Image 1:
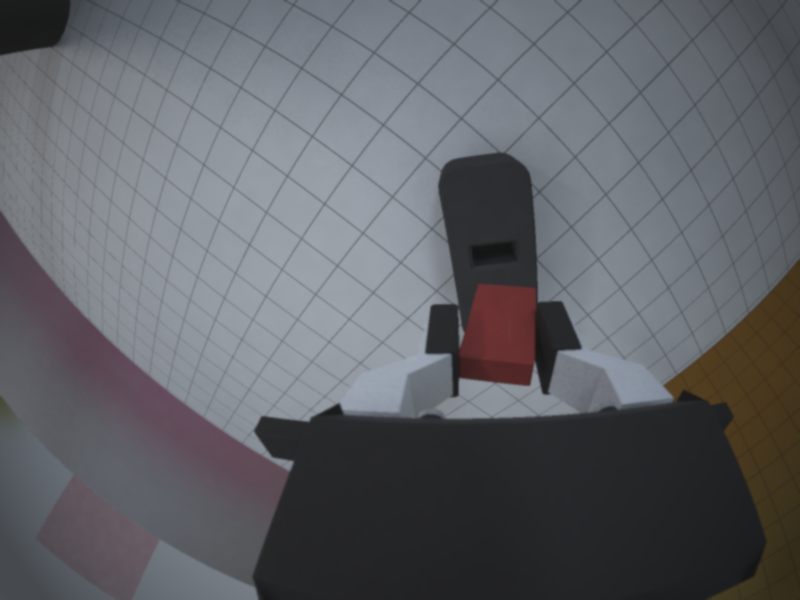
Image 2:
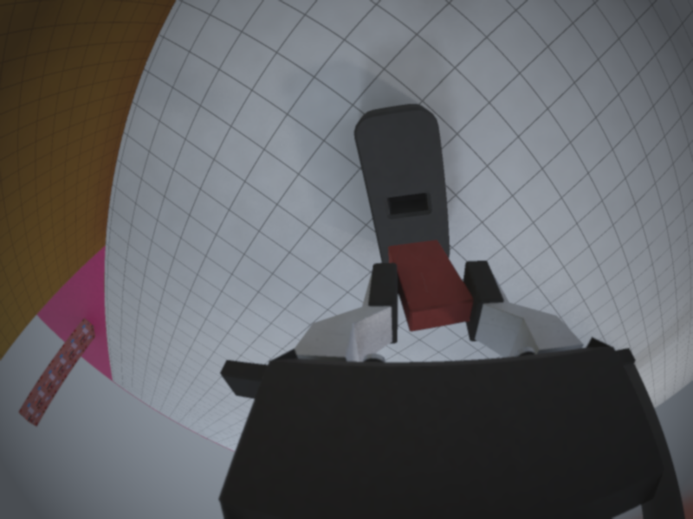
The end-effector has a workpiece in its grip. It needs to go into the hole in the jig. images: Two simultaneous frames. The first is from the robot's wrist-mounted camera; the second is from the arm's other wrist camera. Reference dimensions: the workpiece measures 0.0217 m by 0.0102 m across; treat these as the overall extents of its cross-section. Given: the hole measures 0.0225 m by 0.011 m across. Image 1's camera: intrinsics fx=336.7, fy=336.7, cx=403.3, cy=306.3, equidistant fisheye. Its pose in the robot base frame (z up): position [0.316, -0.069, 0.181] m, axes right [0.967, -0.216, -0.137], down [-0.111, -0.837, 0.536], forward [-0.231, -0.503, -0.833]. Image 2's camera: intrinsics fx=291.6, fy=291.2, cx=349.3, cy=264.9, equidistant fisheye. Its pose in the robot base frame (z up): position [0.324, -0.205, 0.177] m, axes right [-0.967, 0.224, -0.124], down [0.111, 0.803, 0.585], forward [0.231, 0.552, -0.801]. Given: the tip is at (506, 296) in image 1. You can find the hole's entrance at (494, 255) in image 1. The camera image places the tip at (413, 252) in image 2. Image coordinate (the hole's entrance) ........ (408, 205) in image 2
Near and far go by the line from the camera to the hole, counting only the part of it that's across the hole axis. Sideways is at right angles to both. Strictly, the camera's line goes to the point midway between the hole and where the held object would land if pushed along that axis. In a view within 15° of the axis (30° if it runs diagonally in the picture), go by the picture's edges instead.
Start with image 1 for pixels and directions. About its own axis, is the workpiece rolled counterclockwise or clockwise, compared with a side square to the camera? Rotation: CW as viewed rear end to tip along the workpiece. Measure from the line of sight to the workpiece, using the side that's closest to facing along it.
Counterclockwise
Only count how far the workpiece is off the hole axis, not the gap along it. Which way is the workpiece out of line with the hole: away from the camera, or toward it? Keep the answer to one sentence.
It is out of line toward the camera.
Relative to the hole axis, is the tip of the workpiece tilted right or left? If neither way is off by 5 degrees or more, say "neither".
Right
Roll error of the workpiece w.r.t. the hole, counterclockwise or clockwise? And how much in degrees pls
6.0 degrees clockwise
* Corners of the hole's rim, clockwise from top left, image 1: (471, 248), (516, 242), (517, 263), (474, 268)
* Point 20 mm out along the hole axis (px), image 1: (499, 274)
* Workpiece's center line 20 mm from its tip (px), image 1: (501, 328)
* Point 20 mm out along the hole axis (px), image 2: (410, 221)
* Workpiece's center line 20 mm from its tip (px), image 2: (425, 279)
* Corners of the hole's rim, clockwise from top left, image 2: (386, 199), (427, 193), (429, 211), (389, 216)
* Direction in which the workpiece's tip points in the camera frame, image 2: [-0.06, -0.55, 0.83]
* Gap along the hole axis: 43.9 mm
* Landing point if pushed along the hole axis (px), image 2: (408, 209)
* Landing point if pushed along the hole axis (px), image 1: (494, 251)
